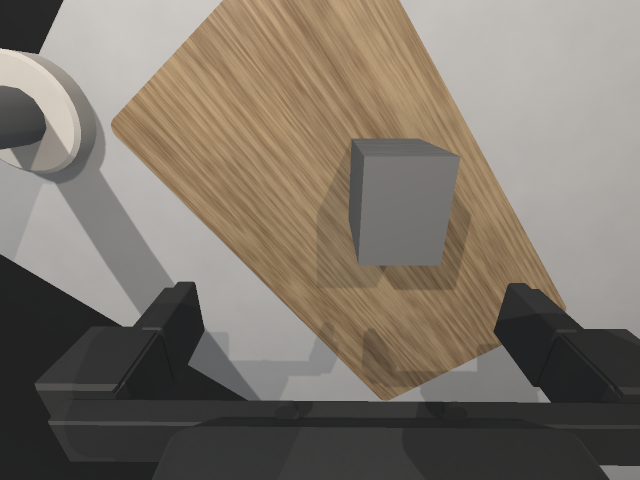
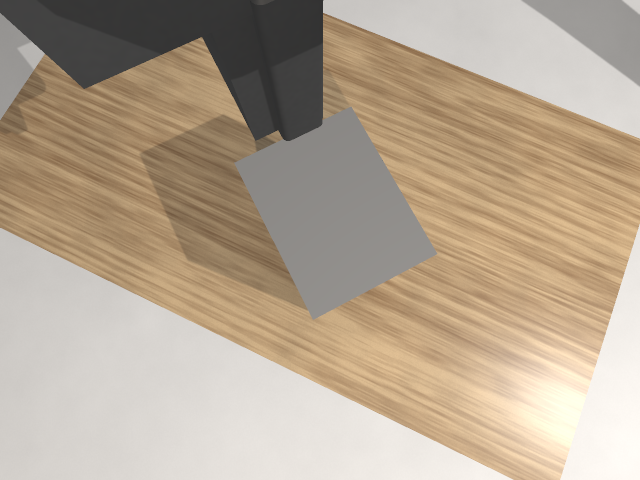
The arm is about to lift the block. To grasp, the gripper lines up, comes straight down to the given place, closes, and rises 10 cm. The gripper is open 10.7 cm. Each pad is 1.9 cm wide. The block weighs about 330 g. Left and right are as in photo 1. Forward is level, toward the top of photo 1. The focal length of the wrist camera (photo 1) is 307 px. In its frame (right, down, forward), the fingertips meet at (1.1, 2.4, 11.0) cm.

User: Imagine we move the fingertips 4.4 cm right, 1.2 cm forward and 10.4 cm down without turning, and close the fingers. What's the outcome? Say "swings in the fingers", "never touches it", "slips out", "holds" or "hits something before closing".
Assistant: holds

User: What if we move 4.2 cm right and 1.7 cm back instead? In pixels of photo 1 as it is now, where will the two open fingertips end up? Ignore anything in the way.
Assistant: (318, 343) and (600, 345)

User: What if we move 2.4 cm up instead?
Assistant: (170, 360) and (543, 362)

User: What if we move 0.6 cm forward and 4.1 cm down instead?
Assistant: (229, 244) and (457, 244)

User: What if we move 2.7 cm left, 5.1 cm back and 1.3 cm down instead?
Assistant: (170, 378) and (400, 379)

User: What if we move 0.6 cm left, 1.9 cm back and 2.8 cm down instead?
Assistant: (215, 303) and (444, 304)

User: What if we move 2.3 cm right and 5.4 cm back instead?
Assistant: (274, 408) and (522, 410)

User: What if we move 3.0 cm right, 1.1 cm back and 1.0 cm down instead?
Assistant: (287, 314) and (554, 315)
